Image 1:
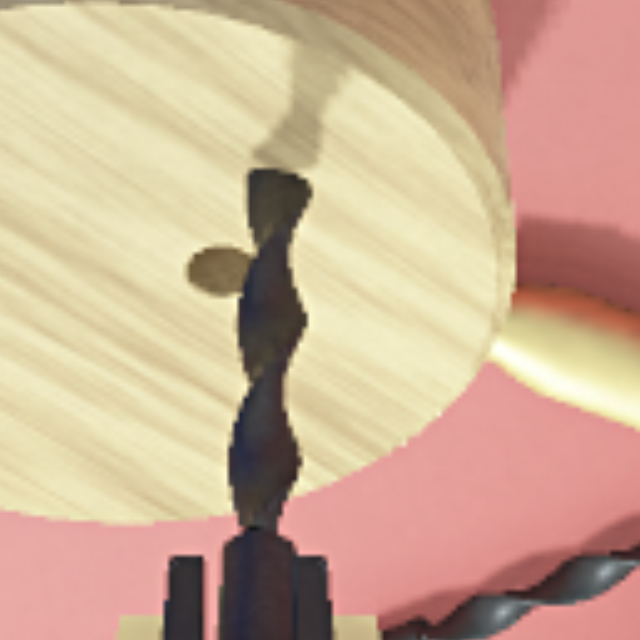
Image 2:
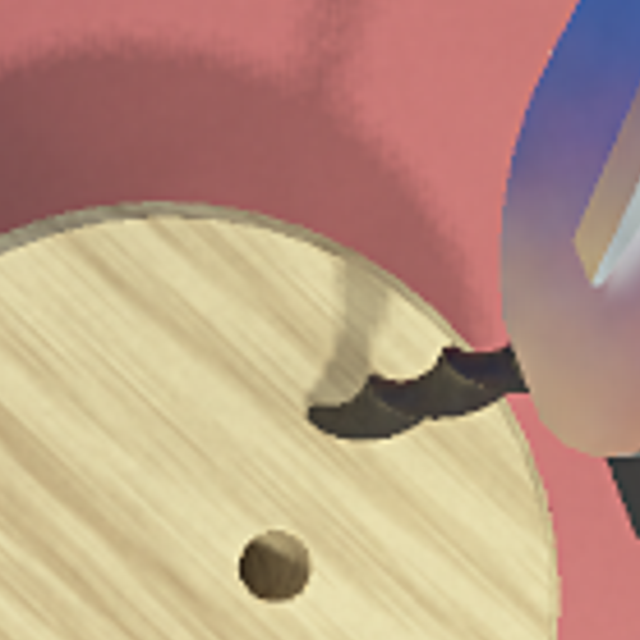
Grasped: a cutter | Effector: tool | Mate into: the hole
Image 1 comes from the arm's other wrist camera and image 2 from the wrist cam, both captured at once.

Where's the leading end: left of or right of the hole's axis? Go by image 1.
right
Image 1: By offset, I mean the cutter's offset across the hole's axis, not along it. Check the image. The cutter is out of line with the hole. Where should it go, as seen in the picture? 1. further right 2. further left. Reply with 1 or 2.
2
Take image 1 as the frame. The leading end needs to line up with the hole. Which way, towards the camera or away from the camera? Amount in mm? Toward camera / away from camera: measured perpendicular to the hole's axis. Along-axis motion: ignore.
away, 10.3 mm
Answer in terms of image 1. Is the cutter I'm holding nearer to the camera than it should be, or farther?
It's nearer than it should be.
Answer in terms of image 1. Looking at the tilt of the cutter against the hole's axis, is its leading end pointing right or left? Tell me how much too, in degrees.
right, 2°
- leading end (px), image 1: (279,180)
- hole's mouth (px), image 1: (222,272)
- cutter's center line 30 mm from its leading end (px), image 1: (261,537)
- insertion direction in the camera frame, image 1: [0.00, -0.78, 0.62]
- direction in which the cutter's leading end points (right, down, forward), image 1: [0.04, -0.78, 0.62]
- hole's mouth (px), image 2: (276,565)
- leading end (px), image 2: (336,420)
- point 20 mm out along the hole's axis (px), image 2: (406,545)
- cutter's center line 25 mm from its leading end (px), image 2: (499,366)
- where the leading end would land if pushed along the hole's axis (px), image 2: (330,422)
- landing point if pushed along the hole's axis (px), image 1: (279,169)
